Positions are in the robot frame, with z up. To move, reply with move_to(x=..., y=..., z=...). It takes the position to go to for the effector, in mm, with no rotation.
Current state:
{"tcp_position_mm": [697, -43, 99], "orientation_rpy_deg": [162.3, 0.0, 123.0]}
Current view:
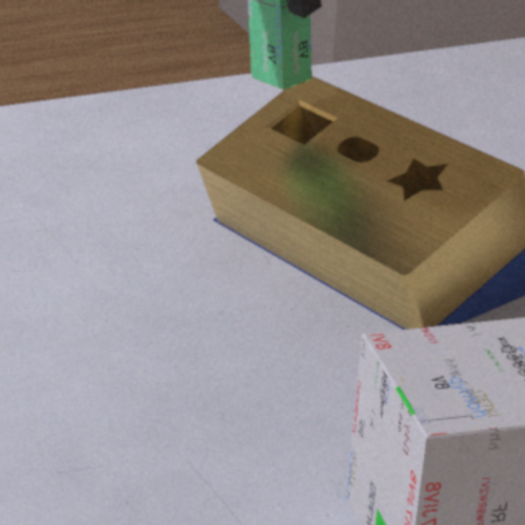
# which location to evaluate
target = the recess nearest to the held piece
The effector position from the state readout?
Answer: [697, -43, 99]
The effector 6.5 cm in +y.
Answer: move_to(x=697, y=22, z=99)
